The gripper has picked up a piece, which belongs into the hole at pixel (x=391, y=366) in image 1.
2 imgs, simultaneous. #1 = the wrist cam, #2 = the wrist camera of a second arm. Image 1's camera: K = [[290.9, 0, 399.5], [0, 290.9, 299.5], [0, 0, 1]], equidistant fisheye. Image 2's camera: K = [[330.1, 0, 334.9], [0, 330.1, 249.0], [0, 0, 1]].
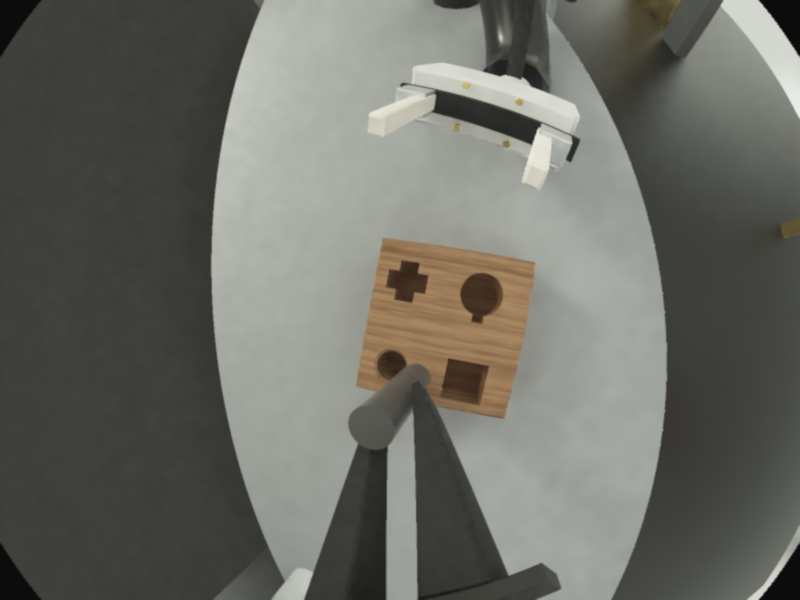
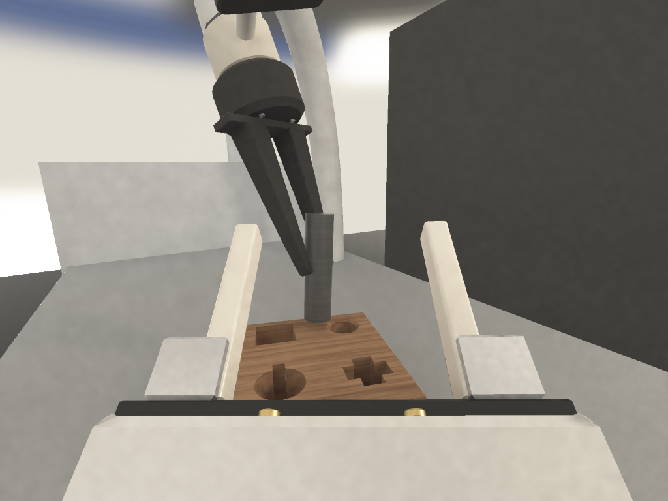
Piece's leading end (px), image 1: [415, 378]
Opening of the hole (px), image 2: [343, 325]
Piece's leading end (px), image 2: [317, 317]
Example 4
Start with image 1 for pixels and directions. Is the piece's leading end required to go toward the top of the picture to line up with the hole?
Yes
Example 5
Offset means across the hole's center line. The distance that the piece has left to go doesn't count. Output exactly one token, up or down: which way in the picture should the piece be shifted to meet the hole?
up
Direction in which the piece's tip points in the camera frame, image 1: [0.28, -0.01, 0.96]
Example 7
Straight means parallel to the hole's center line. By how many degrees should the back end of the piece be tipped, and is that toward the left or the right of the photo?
4°, toward the right.
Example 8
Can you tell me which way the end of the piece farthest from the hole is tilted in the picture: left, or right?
Left
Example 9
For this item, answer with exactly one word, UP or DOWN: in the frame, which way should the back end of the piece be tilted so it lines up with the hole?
UP
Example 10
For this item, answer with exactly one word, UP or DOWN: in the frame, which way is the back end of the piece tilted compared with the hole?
DOWN
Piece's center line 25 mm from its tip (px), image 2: [318, 288]
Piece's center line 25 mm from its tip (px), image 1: [406, 389]
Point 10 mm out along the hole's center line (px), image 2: [342, 314]
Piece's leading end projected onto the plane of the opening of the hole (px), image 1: [417, 376]
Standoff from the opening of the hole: 8 mm
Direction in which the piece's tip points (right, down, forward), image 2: [-0.03, 0.99, 0.16]
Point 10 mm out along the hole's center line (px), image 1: [387, 368]
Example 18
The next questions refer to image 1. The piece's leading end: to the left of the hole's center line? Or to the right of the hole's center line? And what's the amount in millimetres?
20 mm right
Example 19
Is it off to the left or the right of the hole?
right
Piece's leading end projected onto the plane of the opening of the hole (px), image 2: [317, 327]
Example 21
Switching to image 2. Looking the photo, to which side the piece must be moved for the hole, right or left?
Right
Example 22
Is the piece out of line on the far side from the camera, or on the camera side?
On the camera side, 1 mm.
